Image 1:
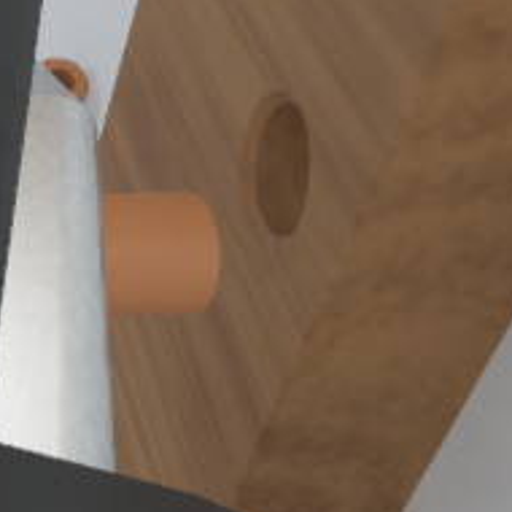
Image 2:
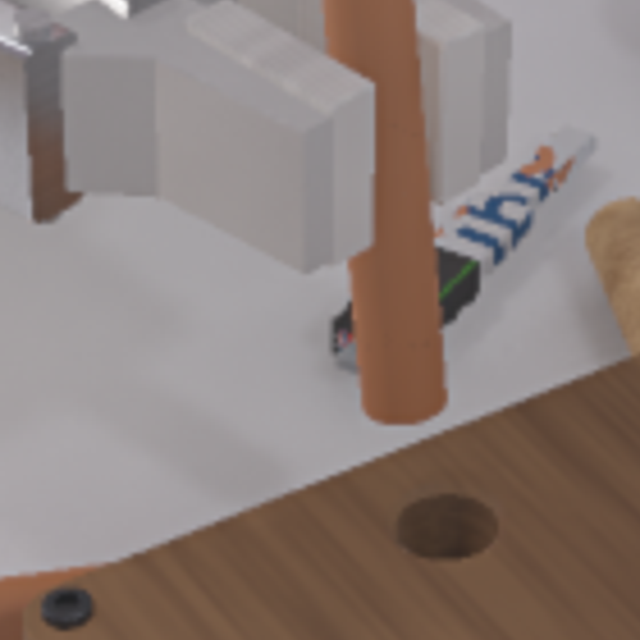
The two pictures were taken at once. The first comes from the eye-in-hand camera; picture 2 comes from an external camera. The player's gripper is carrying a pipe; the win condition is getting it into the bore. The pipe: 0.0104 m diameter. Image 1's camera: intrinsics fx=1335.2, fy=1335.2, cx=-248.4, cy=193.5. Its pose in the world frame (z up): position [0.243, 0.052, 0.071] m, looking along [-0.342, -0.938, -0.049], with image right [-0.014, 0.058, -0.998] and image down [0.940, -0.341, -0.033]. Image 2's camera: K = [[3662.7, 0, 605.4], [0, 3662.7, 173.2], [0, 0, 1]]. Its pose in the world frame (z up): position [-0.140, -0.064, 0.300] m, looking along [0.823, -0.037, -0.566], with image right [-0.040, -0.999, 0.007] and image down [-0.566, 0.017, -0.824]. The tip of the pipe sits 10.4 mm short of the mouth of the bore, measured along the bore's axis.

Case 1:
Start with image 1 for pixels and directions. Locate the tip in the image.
[190, 252]

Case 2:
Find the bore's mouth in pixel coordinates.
[272, 169]

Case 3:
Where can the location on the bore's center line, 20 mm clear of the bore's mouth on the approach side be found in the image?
[57, 162]

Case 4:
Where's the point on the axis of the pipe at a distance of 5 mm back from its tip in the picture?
[135, 254]

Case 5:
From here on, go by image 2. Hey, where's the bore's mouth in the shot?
[446, 520]

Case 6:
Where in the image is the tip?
[404, 401]

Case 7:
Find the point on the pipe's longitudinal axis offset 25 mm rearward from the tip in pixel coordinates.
[388, 223]

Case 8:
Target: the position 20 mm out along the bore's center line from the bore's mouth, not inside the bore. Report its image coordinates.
[443, 388]

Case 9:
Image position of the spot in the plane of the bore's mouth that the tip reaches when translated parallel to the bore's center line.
[406, 469]

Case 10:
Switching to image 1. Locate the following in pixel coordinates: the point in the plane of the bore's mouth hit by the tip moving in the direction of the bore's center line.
[310, 256]

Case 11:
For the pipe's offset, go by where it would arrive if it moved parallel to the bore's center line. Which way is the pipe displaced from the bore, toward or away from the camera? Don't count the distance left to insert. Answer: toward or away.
toward

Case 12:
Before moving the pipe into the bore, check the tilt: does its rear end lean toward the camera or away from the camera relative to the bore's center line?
toward

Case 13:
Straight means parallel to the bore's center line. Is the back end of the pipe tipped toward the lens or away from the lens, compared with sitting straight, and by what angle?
Toward the lens, 4°

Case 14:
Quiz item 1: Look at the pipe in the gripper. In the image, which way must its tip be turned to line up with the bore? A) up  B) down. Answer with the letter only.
B

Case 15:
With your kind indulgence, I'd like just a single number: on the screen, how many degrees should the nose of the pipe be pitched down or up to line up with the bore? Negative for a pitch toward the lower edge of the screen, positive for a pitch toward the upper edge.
-3°

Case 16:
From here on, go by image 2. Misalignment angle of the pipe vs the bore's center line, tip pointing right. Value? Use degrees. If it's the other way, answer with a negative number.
3

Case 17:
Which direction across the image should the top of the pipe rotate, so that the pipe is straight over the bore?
Right
